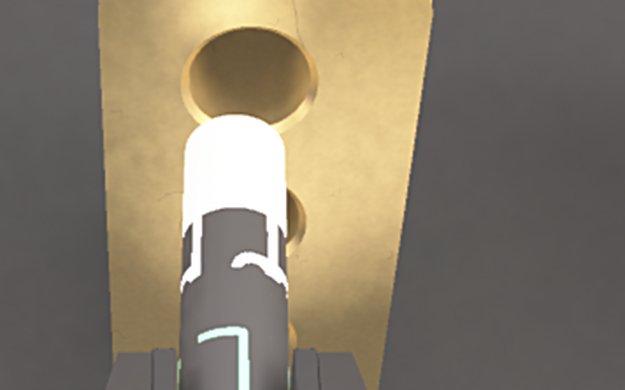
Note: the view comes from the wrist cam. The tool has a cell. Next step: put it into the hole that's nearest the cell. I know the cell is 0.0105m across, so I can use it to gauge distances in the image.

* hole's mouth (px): (249, 84)
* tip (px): (234, 151)
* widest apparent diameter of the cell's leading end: 95 px
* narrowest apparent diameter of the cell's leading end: 71 px
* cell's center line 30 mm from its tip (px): (233, 367)
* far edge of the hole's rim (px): (250, 134)
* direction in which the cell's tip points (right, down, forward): [0.03, -0.79, 0.61]
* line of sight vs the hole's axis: 37°
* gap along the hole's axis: 0.007 m
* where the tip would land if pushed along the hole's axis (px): (233, 109)

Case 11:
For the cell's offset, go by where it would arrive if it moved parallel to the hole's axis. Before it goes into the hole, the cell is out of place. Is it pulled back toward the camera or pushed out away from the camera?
Pushed out

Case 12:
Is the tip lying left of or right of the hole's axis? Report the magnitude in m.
left, 0.002 m

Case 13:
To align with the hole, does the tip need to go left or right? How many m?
right, 0.002 m

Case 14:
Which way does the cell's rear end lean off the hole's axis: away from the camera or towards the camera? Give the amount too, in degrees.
away, 3°

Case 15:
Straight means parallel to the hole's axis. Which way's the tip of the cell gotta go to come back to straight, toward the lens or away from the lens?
Away
